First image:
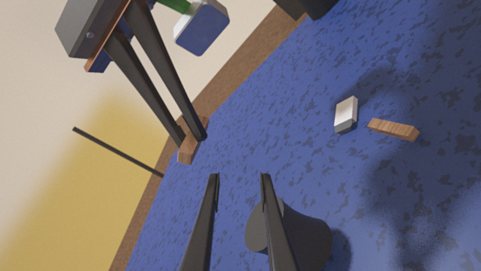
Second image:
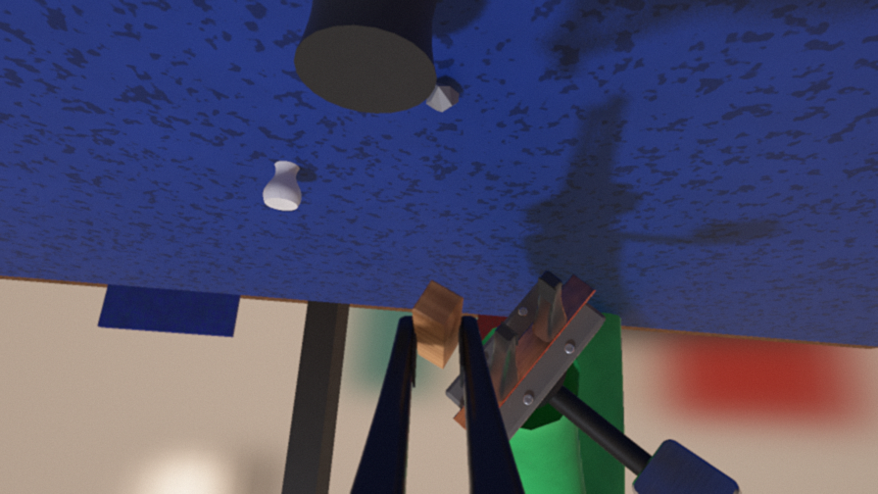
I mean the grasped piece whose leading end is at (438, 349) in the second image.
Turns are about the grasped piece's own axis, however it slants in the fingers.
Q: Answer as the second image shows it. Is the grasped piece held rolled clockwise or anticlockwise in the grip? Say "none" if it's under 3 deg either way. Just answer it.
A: Clockwise
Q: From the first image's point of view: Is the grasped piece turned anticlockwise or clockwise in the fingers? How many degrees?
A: Anticlockwise, 31 deg
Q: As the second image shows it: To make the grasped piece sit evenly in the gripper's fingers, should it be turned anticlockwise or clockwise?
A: Anticlockwise
